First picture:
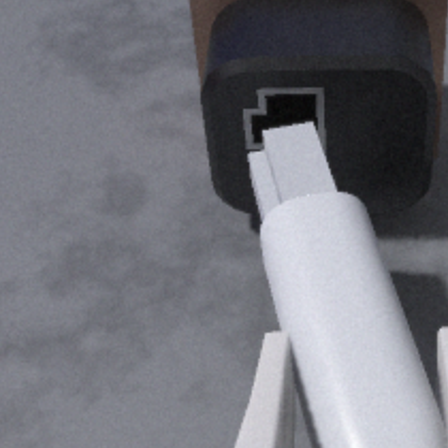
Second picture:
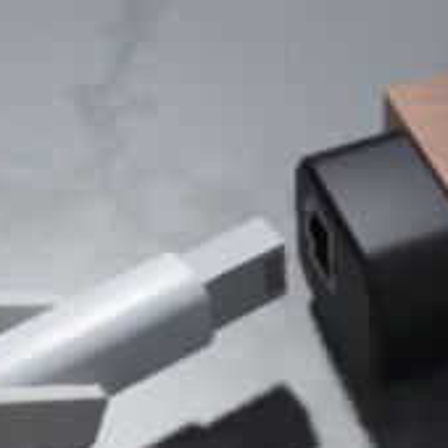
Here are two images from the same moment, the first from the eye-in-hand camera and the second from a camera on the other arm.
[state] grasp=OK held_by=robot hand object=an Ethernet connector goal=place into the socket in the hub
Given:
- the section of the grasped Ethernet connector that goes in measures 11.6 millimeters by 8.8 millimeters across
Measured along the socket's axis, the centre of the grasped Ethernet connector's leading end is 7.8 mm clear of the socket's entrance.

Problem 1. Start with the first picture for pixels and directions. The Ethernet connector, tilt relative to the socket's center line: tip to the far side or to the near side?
far side

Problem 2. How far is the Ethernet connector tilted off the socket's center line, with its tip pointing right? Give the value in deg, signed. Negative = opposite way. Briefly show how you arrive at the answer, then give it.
Tip at (290, 159)
30 mm back along its center line: (341, 325)
If it were straight, that would be at (283, 332)
The difference has a component of 58.3 px right
At about 8.86 px/mm, that's 58.3 / 8.86 = 6.6 mm
Its tail end leans asin(6.6 / 30) = 13° that way, so its tip points left
Final answer: -13
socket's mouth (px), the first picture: (292, 127)
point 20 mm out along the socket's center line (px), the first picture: (288, 228)
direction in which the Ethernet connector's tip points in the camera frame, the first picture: [-0.23, -0.79, 0.57]
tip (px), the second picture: (274, 255)
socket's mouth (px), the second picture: (321, 244)
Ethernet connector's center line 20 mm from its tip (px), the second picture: (163, 311)
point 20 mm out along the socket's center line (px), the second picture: (200, 282)
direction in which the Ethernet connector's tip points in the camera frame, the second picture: [0.84, -0.39, 0.39]
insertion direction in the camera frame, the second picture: [0.94, -0.27, 0.23]
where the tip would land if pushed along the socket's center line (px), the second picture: (321, 240)
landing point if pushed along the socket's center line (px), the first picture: (292, 122)

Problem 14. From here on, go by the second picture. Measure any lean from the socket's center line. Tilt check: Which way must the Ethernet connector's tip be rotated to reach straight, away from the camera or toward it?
The tip must be rotated 9° toward the camera.

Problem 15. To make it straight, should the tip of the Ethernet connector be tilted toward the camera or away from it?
The tip should be tilted 9° toward the camera.
